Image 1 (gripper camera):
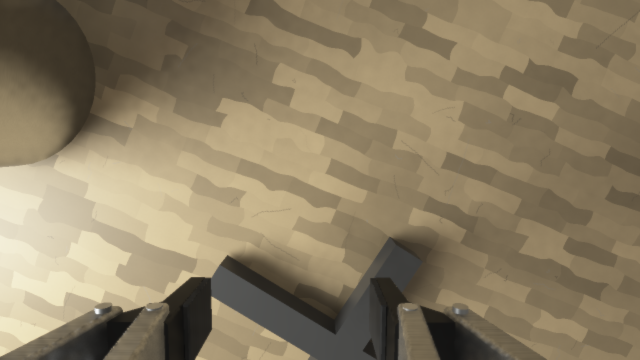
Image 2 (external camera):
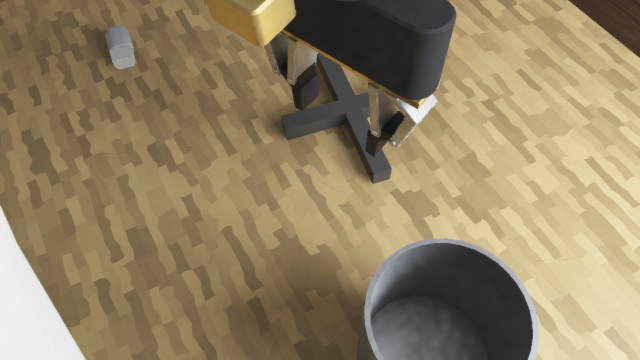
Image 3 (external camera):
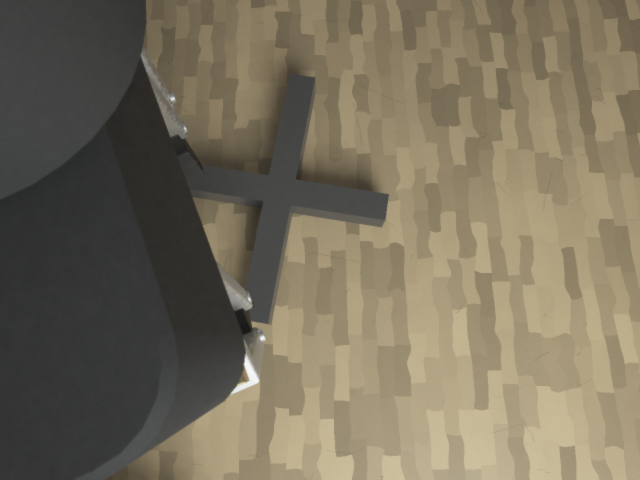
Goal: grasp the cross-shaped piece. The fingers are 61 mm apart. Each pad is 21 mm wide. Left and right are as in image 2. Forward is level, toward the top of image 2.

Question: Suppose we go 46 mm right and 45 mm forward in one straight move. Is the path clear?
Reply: Yes
